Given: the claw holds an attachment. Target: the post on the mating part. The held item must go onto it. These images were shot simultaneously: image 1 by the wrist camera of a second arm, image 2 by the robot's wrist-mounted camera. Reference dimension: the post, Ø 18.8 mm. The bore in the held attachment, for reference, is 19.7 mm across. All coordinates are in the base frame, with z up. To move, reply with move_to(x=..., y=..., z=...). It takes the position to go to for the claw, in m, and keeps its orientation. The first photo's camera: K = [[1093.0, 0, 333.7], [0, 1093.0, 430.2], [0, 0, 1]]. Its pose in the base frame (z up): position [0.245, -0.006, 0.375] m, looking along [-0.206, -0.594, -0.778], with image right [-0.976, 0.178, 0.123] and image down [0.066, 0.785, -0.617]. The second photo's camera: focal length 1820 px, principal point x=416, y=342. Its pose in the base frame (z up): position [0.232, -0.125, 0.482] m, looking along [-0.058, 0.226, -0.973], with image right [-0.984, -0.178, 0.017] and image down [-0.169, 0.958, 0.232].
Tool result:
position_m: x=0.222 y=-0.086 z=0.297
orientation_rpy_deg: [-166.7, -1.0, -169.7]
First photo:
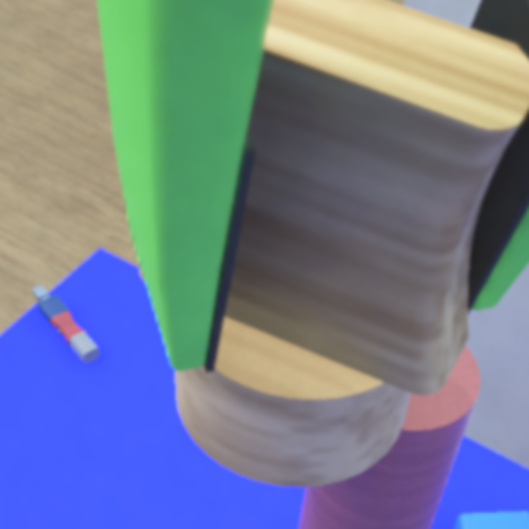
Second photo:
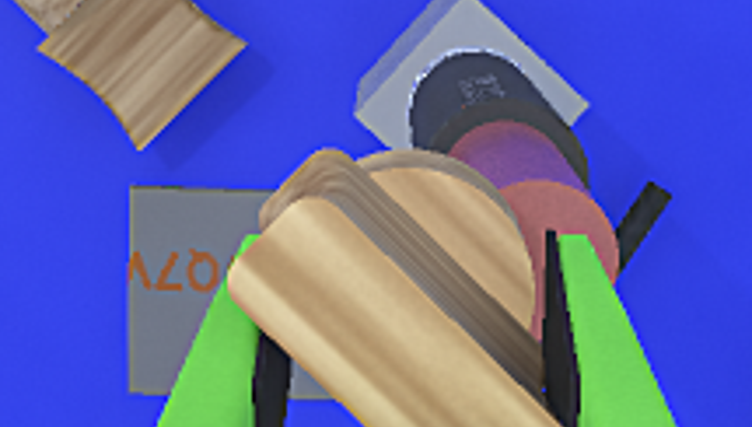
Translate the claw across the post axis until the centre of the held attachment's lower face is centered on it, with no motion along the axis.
move_to(x=0.208, y=-0.089, z=0.297)
